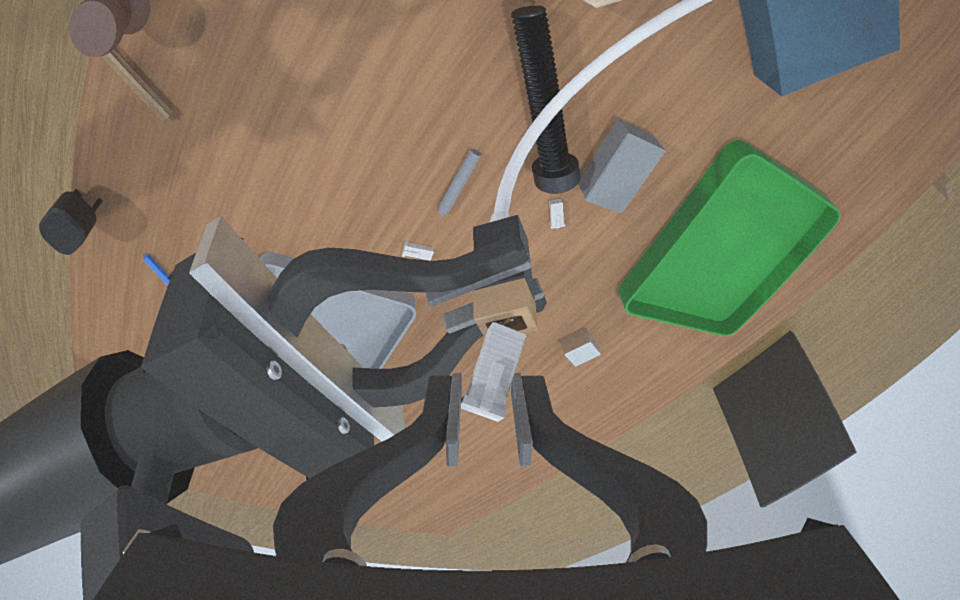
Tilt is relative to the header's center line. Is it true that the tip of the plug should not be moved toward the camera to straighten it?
Yes

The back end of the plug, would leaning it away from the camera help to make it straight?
No

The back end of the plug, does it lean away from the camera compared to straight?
Yes

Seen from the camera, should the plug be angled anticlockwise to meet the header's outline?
Yes

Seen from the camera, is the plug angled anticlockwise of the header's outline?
No

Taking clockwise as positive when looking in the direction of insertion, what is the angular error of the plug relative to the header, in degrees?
35.1°

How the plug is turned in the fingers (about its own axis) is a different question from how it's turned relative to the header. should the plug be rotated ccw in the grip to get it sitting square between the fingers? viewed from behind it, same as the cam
yes

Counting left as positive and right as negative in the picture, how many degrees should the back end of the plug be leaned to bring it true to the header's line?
-19.3°

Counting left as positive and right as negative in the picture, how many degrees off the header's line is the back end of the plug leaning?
19.3°
